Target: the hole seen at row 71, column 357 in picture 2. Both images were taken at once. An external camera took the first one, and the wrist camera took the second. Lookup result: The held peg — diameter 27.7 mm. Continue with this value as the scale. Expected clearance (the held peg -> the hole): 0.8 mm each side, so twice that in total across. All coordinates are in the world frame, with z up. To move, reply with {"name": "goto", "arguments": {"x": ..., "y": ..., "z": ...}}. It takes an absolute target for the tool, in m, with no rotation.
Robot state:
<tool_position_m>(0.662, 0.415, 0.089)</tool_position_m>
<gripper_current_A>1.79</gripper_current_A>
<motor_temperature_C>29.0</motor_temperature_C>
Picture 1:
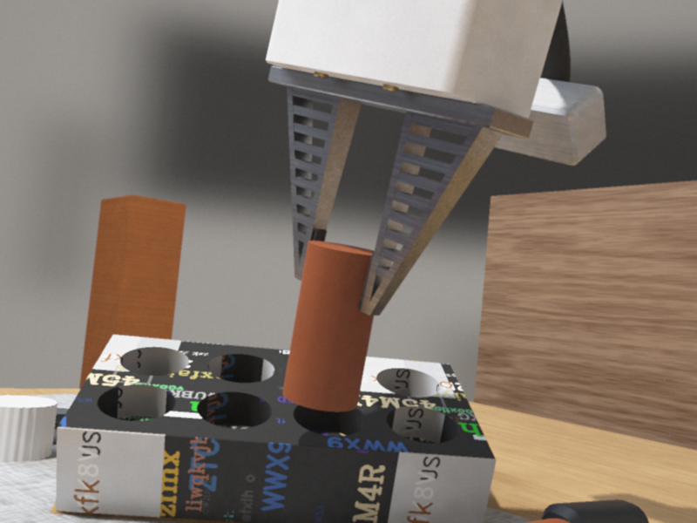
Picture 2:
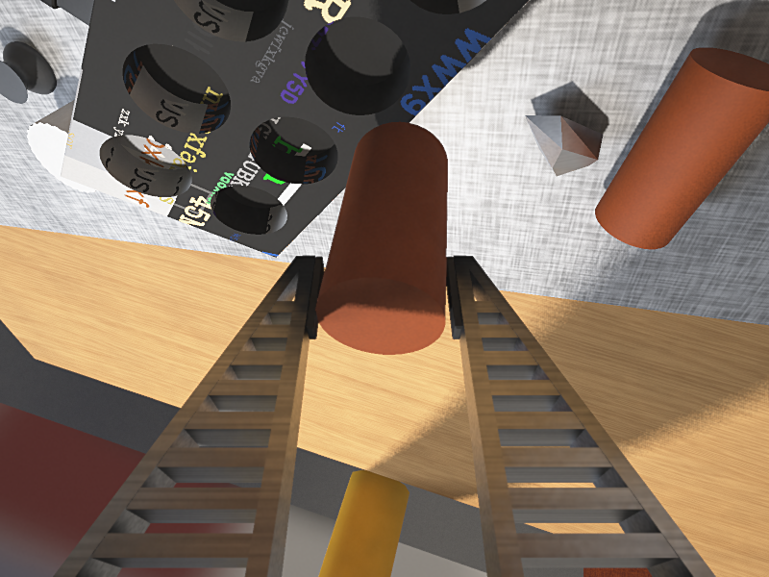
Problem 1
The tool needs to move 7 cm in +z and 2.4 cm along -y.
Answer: {"name": "goto", "arguments": {"x": 0.662, "y": 0.391, "z": 0.159}}
